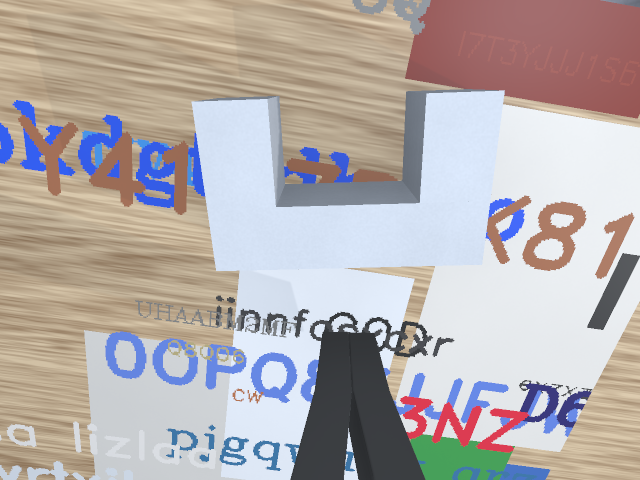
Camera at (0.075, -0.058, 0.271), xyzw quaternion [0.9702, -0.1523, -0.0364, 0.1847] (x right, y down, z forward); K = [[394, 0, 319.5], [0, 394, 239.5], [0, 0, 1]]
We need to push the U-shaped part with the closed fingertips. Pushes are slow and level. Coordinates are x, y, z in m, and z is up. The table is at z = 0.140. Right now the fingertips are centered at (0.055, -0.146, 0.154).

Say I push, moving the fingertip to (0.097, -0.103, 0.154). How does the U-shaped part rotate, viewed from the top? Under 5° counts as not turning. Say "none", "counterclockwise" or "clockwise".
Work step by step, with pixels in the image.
The push goes from (347, 353) to (437, 208).
In the image, it goes mostly up.
The center of mass is at (345, 191).
The push's line passes right of the center of mass.
Pushing up, right of the center of mass, turns it counterclockwise.
Answer: counterclockwise

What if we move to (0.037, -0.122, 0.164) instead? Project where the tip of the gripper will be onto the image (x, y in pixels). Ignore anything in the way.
(273, 327)

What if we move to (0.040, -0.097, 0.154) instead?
(257, 245)

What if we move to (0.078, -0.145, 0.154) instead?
(407, 335)

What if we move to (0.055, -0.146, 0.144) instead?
(345, 335)

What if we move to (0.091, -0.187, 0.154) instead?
(466, 413)
